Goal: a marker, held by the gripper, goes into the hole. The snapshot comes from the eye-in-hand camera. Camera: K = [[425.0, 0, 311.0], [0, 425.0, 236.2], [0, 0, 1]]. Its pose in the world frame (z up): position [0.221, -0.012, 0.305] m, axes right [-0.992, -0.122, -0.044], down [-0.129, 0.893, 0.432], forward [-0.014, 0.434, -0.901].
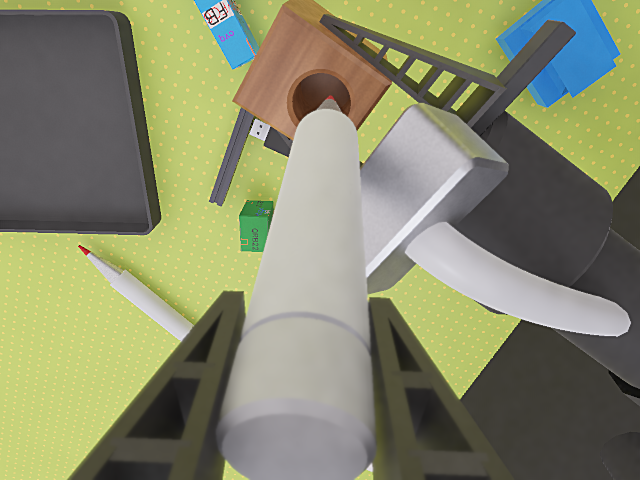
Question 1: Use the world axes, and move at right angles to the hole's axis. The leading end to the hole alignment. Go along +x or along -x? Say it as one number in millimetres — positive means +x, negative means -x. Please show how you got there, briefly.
Move right ≈ -2.6 mm, along [-0.99, 0.14, 0.02]
Move to the far side ≈ 3.8 mm, along [0.13, 0.98, -0.15]
x: -2.6 × -0.99 + 3.8 × 0.13 = 3.1 mm
So: 3.1

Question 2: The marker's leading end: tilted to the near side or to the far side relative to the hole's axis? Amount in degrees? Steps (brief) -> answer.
If it were straight, the marker would be seen about 16° from end-on
It's seen about 17° from end-on
Its back end leans 17 - 16 = 1° to the far side, so its leading end points to the near side
So: Near side, 1°

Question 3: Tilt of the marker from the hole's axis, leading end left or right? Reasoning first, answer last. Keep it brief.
Leading end at (330, 98)
50 mm back along its center line: (324, 157)
If it were straight, that would be at (316, 154)
The difference has a component of 8.2 px right
At about 3.99 px/mm, that's 8.2 / 3.99 = 2.1 mm
Its back end leans asin(2.1 / 50) = 2° that way, so its leading end points left
So: Left

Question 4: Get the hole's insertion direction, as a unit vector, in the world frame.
[-0.05, -0.15, -0.99]

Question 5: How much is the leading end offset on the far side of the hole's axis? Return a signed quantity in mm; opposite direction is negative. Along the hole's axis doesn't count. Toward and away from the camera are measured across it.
-3.8

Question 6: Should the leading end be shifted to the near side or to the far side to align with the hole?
Far side

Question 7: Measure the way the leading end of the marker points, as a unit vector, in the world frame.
[0.00, -0.16, -0.99]

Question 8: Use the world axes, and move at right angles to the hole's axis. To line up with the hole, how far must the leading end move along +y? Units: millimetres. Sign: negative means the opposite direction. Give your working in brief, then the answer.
Move right ≈ -2.6 mm, along [-0.99, 0.14, 0.02]
Move to the far side ≈ 3.8 mm, along [0.13, 0.98, -0.15]
y: -2.6 × 0.14 + 3.8 × 0.98 = 3.4 mm
So: 3.4

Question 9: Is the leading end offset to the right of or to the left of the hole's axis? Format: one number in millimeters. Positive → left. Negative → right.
-2.6

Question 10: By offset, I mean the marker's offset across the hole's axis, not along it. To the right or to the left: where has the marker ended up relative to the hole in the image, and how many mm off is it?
To the right, 2.6 mm
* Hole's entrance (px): (320, 105)
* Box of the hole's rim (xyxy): [291, 74, 350, 133]
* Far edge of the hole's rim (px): (313, 132)
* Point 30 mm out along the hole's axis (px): (312, 135)
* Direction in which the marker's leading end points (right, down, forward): [0.07, -0.57, 0.82]
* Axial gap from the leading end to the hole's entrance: 1.5 mm
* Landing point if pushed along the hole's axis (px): (330, 96)
